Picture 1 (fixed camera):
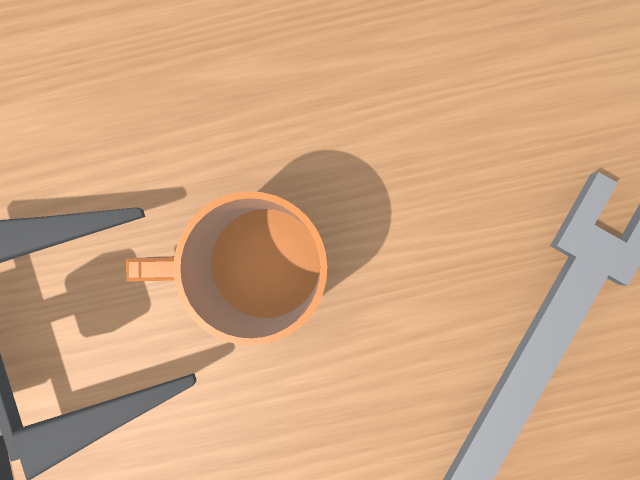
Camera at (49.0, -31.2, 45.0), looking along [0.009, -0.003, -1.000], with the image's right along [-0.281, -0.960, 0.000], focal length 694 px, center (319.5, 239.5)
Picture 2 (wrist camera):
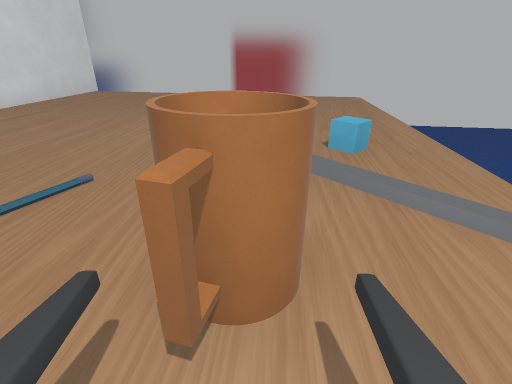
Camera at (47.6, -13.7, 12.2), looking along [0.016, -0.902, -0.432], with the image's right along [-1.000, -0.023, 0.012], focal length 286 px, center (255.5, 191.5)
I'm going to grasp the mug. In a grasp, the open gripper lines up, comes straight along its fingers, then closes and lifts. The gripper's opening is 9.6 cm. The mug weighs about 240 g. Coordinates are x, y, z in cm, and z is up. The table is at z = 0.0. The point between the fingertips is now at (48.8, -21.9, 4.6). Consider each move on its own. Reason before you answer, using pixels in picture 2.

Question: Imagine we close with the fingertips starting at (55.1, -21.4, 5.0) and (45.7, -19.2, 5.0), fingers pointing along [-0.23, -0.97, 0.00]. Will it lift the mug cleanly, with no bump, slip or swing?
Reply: Open fingertips: (49, 276) and (324, 340)
Their height above the table: 5.0 cm
Way in: clear.
Between the pads: nothing. They close 0.7 cm short of it.
Answer: No

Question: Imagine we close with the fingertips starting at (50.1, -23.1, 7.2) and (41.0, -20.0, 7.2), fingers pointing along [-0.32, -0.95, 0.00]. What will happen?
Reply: Open fingertips: (193, 202) and (503, 261)
Their height above the table: 7.2 cm
Way in: a finger hits the mug at (148, 234).
Answer: A finger hits the mug on the way in.

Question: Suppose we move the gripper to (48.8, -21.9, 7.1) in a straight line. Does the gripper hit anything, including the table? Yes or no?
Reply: Path of the gripper's tip: (227, 279) to (225, 221)
Height above the table: 4.6 cm to 7.1 cm
Nothing is in the way.
Answer: No
